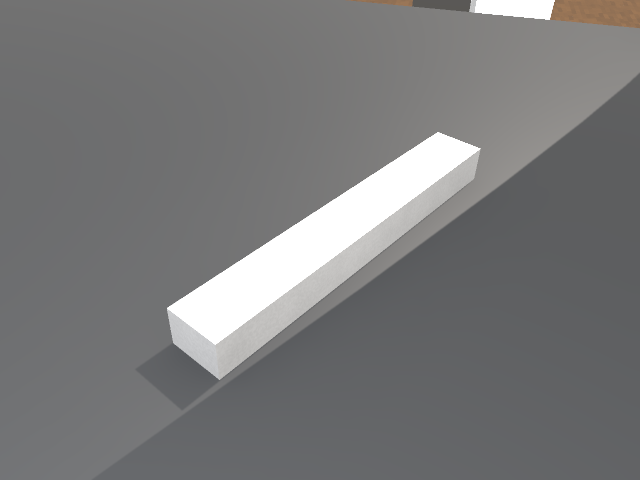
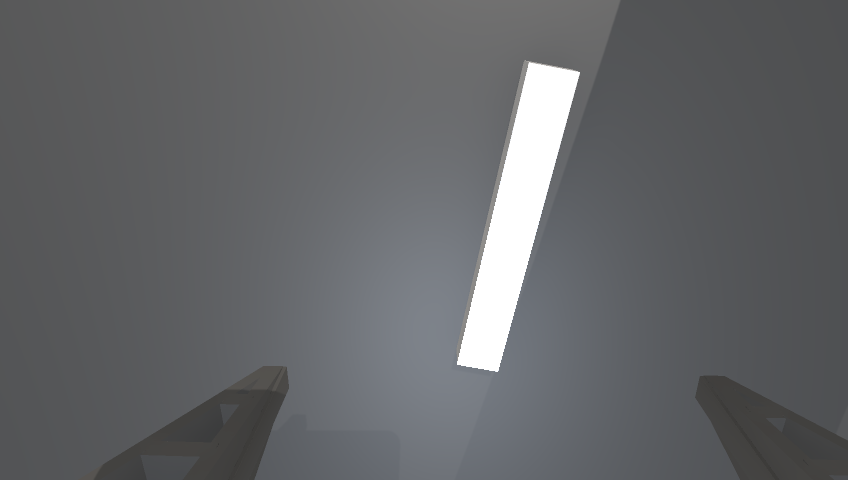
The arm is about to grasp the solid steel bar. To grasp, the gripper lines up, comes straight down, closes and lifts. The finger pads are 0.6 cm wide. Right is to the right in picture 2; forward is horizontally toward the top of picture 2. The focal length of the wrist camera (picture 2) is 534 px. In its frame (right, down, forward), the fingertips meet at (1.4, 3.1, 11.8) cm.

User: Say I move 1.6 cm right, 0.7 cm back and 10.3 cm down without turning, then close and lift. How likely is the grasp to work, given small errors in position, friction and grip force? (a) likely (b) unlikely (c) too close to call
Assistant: c

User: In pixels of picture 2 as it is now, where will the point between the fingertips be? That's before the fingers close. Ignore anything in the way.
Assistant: (510, 241)

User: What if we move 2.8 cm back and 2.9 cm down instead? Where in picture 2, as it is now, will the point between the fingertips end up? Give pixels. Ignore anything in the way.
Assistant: (477, 400)

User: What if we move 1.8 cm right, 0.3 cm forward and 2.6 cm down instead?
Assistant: (552, 312)

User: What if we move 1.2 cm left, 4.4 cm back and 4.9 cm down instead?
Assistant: (438, 398)

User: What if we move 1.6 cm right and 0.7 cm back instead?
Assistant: (561, 410)

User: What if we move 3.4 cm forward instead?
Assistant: (497, 240)

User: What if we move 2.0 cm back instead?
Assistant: (485, 452)
